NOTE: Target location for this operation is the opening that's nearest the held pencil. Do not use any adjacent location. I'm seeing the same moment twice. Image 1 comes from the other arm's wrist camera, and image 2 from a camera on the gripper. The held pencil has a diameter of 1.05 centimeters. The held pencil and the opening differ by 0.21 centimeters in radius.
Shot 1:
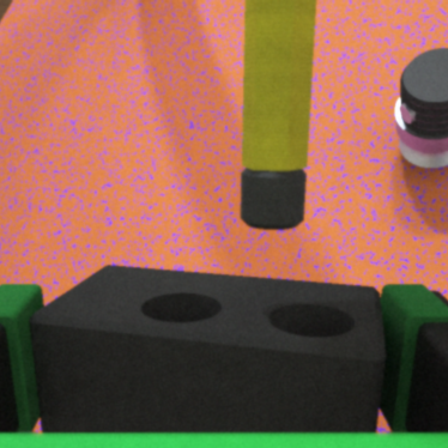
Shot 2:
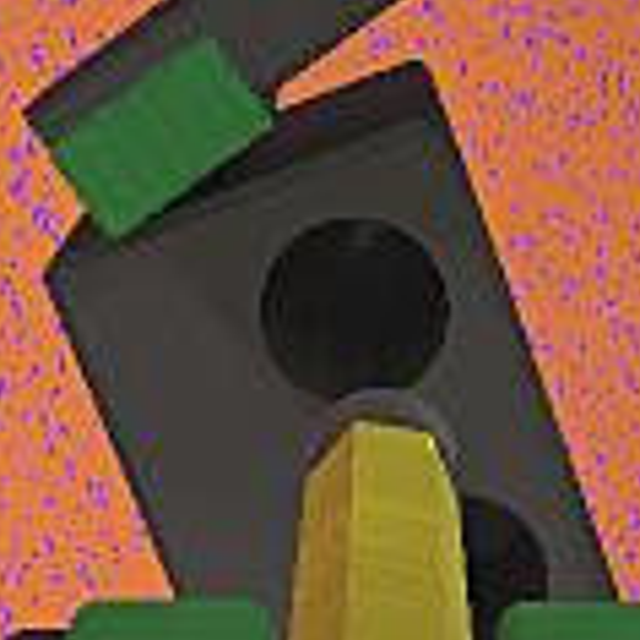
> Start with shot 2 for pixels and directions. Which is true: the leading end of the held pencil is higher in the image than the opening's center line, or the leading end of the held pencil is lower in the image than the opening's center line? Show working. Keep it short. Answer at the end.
Leading end at (382, 456), opening at (354, 312)
Gap along the axis ≈ 16.1 mm
Pushed straight in, it lands at (382, 403)
Its miss has a component of 90.2 px toward the bottom of the picture
Scale that way ≈ 12.72 px/mm
Offset = 90.2 / 12.72 = 7.1 mm
So: Lower

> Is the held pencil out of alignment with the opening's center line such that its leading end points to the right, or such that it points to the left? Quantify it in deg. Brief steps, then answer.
Leading end at (382, 456)
30 mm back along its center line: (381, 583)
If it were straight, that would be at (380, 583)
The difference has a component of 1.0 px to the right
At about 16.48 px/mm, that's 1.0 / 16.48 = 0.1 mm
Its tail end leans asin(0.1 / 30) = 0° that way
So: 0 degrees
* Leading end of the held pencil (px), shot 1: (271, 224)
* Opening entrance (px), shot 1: (311, 319)
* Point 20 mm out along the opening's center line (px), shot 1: (318, 203)
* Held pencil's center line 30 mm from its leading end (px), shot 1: (279, 24)
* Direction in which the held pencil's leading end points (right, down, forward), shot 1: [0.00, 0.94, 0.33]
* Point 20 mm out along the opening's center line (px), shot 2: (350, 371)
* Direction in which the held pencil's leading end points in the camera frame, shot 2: [0.02, -0.31, 0.95]
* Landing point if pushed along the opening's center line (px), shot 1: (268, 314)
